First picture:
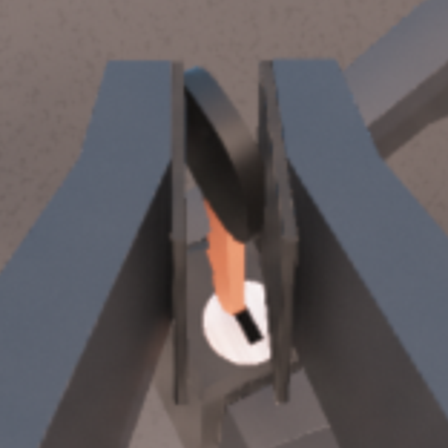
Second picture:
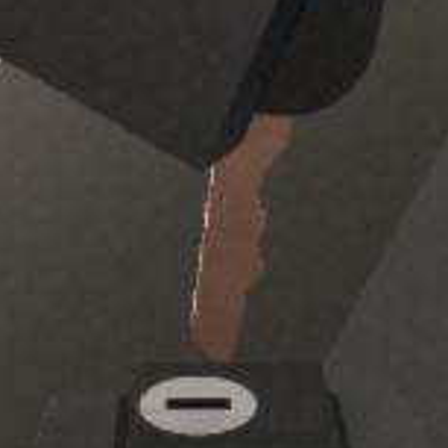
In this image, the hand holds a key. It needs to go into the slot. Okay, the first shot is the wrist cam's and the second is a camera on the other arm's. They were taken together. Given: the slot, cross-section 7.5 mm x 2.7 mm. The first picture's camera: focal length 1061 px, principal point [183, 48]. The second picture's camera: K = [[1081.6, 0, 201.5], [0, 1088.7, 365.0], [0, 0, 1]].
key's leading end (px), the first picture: [227, 302]
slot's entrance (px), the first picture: [246, 321]
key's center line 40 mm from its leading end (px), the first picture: [218, 149]
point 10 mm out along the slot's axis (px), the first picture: [249, 298]
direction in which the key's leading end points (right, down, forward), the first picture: [0.06, 0.66, 0.75]
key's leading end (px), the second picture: [219, 355]
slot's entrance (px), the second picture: [197, 404]
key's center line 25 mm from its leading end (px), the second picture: [251, 140]
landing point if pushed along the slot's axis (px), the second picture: [219, 394]
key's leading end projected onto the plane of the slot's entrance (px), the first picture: [226, 313]
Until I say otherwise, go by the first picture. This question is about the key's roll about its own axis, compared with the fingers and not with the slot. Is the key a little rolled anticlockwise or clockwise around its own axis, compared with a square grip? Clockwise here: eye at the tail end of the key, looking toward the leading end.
anticlockwise
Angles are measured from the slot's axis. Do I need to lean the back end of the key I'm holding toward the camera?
Yes.
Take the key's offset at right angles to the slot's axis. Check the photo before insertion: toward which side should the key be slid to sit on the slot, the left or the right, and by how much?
The right, 3.2 mm
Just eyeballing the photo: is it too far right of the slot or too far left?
It's too far left.
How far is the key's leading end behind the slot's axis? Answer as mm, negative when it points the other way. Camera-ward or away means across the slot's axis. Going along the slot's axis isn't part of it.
0.9
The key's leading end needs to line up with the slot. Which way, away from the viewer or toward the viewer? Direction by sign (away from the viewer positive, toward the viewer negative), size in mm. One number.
-0.9
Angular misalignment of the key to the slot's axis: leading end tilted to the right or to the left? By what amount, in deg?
right, 4 degrees
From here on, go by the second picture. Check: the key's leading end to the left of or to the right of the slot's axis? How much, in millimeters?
right, 2.5 mm
